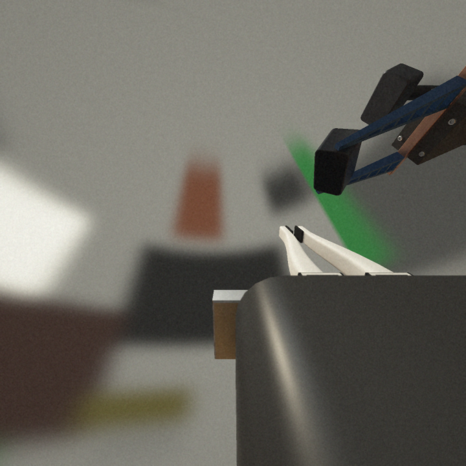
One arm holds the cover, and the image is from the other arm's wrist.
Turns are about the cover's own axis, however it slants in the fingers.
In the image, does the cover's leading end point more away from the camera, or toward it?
Toward
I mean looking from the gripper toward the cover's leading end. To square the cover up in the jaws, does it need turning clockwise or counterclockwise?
Counterclockwise
